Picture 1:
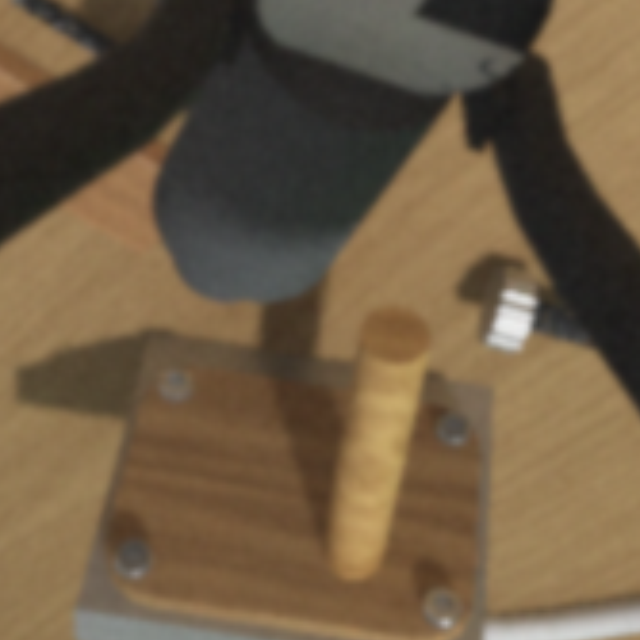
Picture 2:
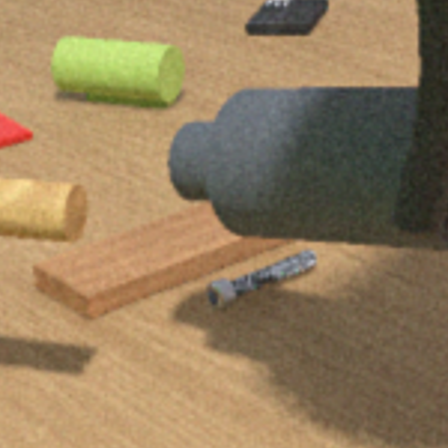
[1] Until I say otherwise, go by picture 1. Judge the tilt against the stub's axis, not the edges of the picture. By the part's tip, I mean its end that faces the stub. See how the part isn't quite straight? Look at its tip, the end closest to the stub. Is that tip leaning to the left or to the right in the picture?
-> Left
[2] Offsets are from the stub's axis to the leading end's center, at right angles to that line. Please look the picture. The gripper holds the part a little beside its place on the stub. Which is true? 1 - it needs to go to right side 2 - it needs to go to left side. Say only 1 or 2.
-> 1
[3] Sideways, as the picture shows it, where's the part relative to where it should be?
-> Too far left
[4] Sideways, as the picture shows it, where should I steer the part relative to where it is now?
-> Further right
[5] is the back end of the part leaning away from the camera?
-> no
